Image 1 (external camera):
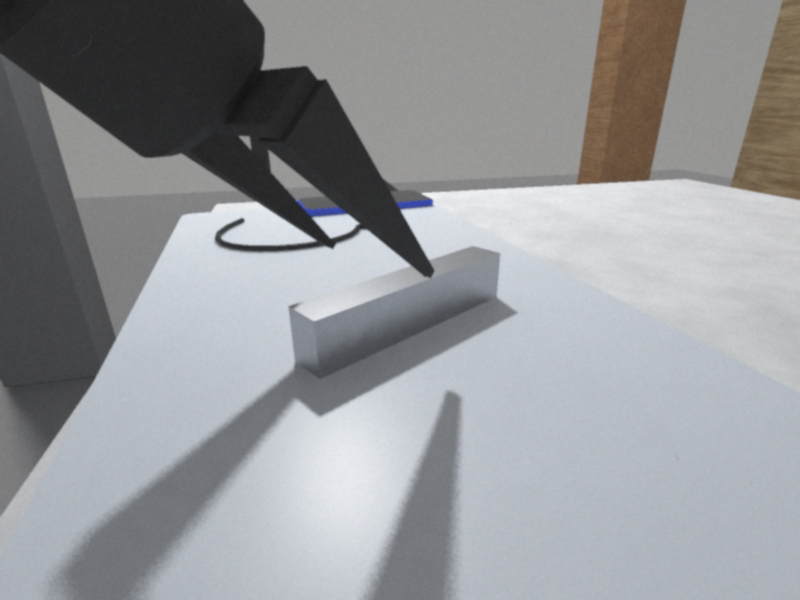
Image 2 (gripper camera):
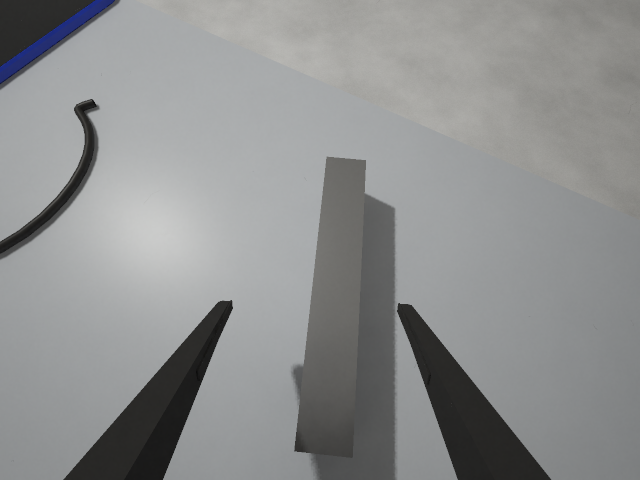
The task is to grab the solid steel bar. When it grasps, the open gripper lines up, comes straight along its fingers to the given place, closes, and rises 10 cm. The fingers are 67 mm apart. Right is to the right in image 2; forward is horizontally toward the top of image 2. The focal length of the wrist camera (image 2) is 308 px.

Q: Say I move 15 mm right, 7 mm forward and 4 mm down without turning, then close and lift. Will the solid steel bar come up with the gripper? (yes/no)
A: no

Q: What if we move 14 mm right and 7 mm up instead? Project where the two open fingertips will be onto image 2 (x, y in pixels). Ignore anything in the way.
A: [265, 301] and [439, 304]

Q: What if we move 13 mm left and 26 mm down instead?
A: [218, 315] and [356, 318]
